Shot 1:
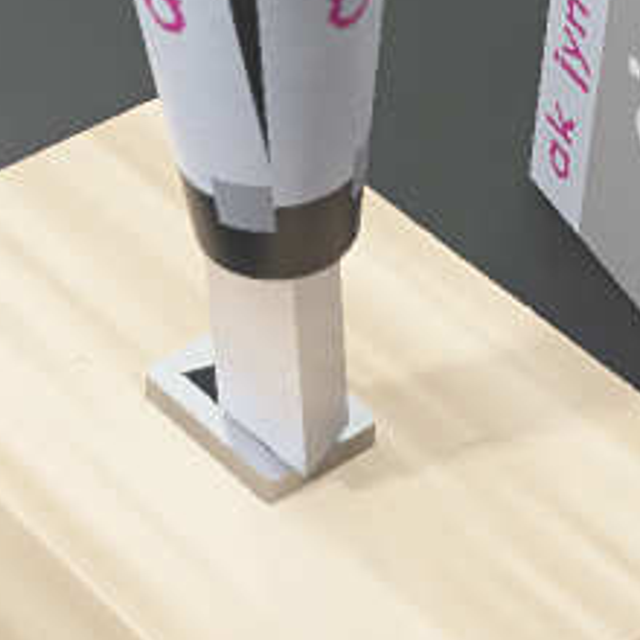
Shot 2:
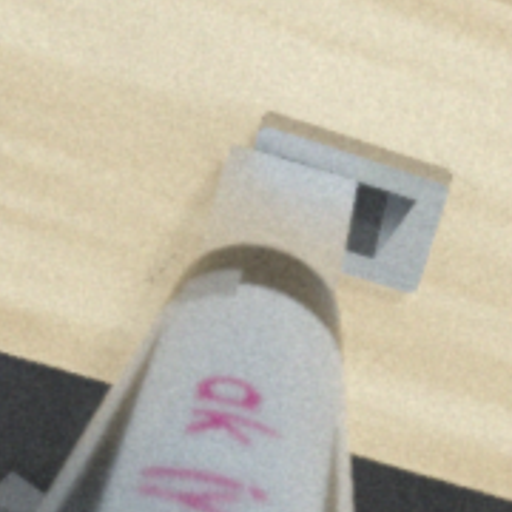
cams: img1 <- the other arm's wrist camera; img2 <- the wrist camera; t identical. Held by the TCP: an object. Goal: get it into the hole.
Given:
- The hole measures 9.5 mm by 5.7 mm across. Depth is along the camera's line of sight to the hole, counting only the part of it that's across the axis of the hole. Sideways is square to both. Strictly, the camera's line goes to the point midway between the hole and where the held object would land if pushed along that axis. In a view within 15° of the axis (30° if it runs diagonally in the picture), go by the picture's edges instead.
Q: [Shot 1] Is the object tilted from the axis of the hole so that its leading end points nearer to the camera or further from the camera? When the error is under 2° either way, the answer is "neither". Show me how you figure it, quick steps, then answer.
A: If it were straight, the object would be seen about 46° from end-on
It's seen about 43° from end-on
Its rear end leans 46 - 43 = 3° nearer to the camera, so its leading end points further from the camera
Answer: Further

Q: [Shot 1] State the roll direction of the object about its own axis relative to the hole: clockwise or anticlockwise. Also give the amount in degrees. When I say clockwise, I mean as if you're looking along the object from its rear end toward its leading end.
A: Anticlockwise, 1°

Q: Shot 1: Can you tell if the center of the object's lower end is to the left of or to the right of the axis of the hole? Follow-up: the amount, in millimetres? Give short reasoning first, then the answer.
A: Leading end at [291, 424], hole at [260, 394]
Gap along the axis ≈ 0.5 mm
Pushed straight in, it lands at [291, 429]
Its miss has a component of 33.0 px to the right
Scale that way ≈ 15.45 px/mm
Offset = 33.0 / 15.45 = 2.1 mm
Answer: Right, 2.1 mm

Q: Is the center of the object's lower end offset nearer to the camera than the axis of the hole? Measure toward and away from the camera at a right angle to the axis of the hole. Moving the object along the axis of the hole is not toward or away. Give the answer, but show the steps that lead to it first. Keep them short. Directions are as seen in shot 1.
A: Shot 1: leading end at [291, 424], hole at [260, 394]
Shot 2: leading end at [287, 192], hole at [340, 212]
Let g be the gap along the axis, d the offset away from shot 1's camera, and s the offset to the right in shot 1
s ≈ 2.1 mm
In shot 1 it looks -1.8 mm out along the axis: 0.73 g + 0.69 d - 0.01 s = -1.8
In shot 2 it looks -3.8 mm across the axis (right is positive): 0.73 d - 0.69 s = -3.8
Solving: g = 0.6 mm, d = -3.2 mm
Answer: Yes

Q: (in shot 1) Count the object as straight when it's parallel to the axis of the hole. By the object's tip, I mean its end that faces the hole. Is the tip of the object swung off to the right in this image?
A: Yes.
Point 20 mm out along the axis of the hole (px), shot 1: [272, 153]
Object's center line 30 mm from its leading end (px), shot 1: [264, 62]
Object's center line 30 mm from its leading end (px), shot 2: [231, 423]
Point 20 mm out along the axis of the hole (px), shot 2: [296, 382]
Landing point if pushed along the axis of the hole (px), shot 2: [288, 189]
